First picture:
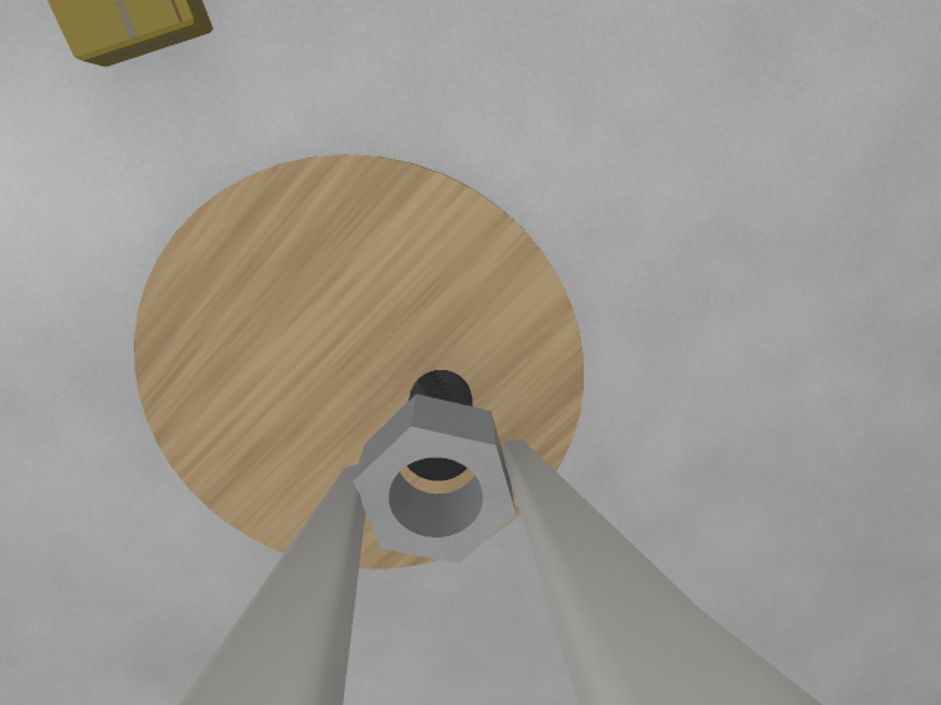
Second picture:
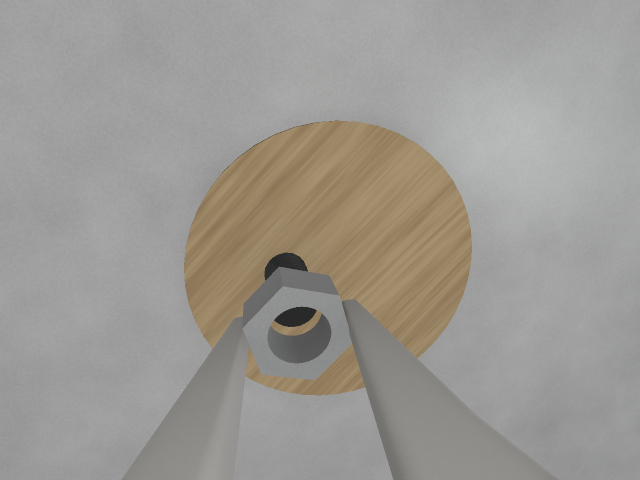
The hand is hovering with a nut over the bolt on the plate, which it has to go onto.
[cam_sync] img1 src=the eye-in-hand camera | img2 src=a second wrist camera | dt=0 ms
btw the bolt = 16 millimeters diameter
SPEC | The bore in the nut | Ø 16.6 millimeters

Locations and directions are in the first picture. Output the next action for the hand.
It's lined up and straight, so push it straight on.
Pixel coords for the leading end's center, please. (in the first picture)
[438, 458]
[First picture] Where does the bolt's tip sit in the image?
[437, 450]
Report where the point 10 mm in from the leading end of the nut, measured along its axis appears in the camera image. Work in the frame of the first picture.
[436, 486]
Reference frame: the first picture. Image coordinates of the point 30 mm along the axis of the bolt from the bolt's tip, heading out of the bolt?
[431, 547]
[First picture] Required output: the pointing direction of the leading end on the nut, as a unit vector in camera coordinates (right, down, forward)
[-0.03, -0.34, 0.94]
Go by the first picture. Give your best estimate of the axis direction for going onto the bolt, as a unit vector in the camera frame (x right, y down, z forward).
[-0.02, -0.33, 0.94]
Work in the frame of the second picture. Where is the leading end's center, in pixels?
[294, 310]
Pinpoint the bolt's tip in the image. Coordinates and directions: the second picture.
[293, 305]
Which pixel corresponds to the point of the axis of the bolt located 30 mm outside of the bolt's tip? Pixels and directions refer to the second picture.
[307, 367]
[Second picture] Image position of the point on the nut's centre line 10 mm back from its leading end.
[298, 328]
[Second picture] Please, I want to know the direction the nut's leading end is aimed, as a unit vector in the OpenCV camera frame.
[-0.17, -0.30, 0.94]
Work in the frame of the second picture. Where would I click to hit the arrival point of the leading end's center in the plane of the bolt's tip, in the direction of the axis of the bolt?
[292, 305]
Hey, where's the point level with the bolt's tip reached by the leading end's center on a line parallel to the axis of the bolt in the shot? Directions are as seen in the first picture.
[438, 450]
